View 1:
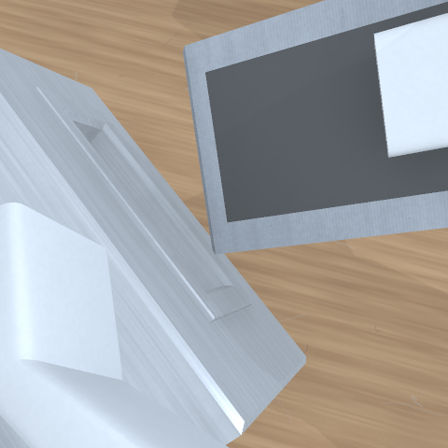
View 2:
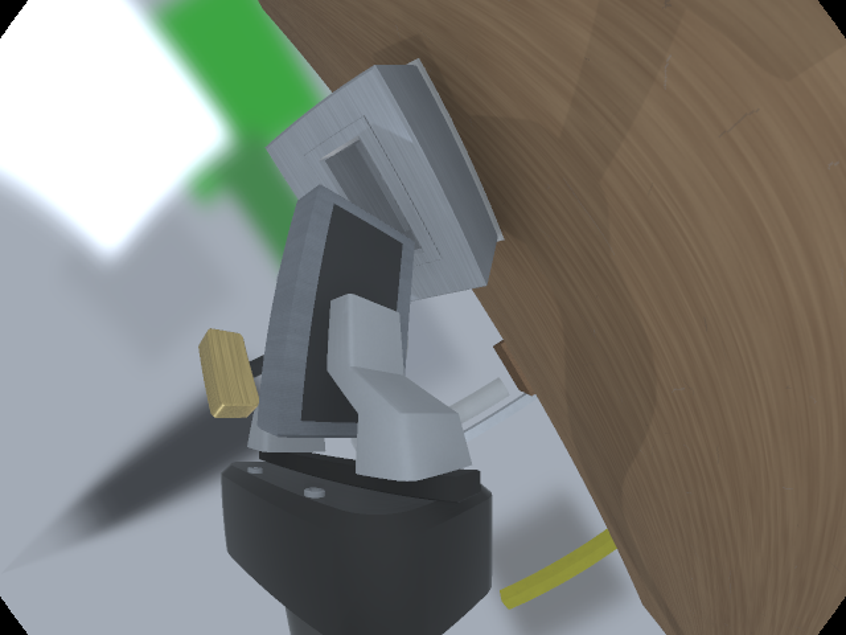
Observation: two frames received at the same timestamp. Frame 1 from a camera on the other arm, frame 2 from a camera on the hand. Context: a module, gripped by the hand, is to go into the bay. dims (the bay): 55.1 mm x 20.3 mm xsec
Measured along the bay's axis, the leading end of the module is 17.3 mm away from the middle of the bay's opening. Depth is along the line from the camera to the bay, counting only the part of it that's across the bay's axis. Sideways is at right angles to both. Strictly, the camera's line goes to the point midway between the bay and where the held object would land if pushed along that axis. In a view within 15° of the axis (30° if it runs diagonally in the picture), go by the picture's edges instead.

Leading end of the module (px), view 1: (206, 152)
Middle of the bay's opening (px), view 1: (150, 198)
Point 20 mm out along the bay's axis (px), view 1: (210, 142)
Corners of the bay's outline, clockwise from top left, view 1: (69, 113), (106, 125), (229, 281), (204, 287)
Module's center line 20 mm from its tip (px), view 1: (290, 134)
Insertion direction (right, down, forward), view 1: [-0.67, 0.61, 0.43]
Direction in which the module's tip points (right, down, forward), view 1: [-0.83, 0.09, 0.55]
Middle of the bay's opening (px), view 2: (371, 205)
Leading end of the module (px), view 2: (360, 219)
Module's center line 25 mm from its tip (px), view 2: (350, 279)
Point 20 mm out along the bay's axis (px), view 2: (349, 226)
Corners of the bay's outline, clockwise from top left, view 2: (322, 161), (357, 140), (419, 250), (383, 260)
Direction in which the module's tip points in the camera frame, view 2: [0.06, -0.96, 0.26]
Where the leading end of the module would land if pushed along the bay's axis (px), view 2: (378, 202)
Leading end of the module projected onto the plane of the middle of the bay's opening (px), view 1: (156, 199)
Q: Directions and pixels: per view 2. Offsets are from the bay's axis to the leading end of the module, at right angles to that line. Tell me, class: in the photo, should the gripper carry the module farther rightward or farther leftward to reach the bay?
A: It should carry it farther leftward.
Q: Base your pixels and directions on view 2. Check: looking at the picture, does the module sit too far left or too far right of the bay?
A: Too far right
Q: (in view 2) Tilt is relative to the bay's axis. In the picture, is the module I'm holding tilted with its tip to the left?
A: Yes
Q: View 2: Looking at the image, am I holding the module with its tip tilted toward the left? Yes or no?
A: Yes
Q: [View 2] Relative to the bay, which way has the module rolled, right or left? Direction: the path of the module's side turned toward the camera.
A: Left
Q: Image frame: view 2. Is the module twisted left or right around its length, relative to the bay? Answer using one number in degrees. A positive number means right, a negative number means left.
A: -5
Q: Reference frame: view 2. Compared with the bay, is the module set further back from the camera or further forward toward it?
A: Further forward
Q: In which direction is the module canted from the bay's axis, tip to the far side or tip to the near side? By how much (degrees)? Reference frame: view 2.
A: 14° to the near side
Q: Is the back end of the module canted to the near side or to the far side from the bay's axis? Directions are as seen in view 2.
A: Far side
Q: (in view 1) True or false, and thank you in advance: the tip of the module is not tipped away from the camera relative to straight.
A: False
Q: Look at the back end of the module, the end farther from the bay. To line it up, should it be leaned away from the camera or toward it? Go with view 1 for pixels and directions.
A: Away
